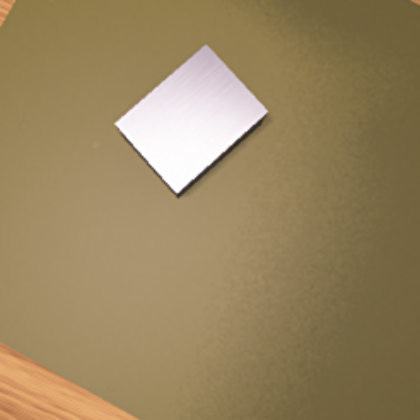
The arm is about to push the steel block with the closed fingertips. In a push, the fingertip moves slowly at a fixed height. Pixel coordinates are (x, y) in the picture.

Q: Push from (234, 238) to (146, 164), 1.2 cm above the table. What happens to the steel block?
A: It slides, and turns clockwise by about 45° (seen from above).
